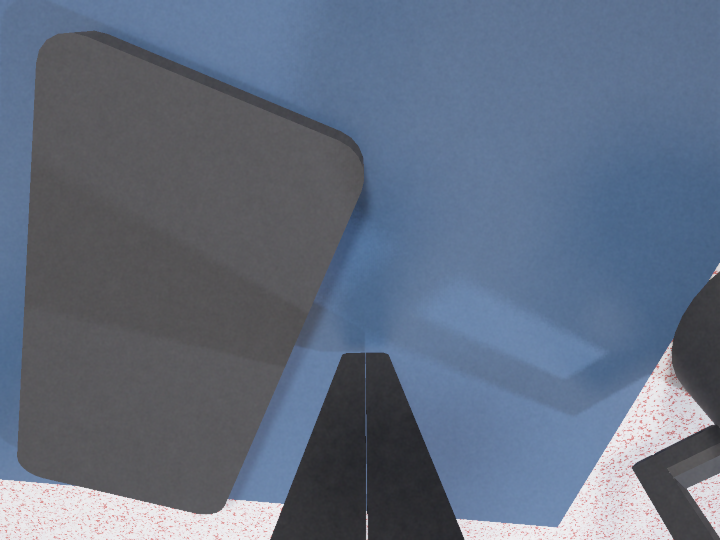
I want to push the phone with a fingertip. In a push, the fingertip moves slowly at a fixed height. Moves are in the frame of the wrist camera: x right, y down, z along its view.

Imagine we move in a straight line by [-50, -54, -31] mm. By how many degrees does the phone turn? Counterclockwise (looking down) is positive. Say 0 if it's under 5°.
32
